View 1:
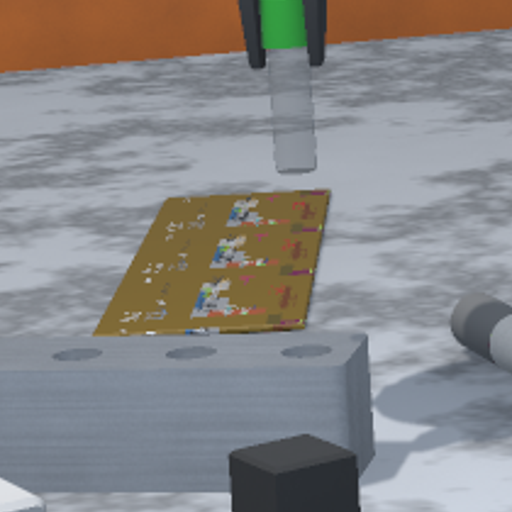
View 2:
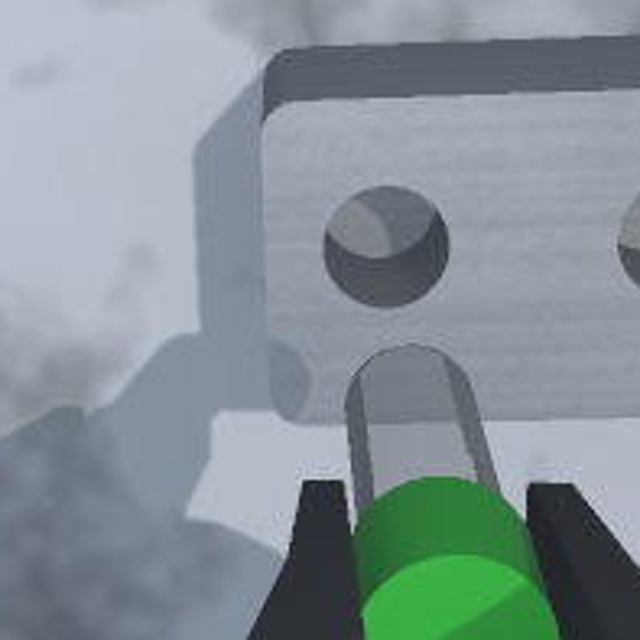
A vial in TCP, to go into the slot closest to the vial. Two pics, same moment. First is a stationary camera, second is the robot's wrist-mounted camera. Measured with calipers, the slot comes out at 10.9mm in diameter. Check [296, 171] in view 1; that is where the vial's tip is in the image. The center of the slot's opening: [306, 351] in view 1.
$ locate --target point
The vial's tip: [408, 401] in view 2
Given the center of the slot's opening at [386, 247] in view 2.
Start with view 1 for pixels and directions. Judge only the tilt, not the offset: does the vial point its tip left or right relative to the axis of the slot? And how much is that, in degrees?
right, 0.3 degrees

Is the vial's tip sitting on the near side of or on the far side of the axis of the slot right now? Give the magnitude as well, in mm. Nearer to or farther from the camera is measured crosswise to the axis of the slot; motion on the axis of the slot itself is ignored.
far side, 0.1 mm

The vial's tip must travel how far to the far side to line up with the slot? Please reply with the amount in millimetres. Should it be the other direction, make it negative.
-0.1

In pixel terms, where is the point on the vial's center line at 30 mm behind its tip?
[286, 29]

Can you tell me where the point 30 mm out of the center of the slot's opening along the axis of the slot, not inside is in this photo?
[297, 210]

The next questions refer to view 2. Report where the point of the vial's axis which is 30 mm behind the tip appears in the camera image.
[444, 591]

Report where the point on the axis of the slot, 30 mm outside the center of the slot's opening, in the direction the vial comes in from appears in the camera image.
[406, 359]

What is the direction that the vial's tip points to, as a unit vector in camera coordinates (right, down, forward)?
[0.05, -0.29, 0.96]

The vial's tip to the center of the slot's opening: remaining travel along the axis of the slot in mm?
38.3 mm

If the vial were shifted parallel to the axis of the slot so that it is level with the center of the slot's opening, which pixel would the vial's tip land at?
[382, 249]

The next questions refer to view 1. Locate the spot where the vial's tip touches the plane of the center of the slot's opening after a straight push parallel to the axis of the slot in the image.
[308, 351]
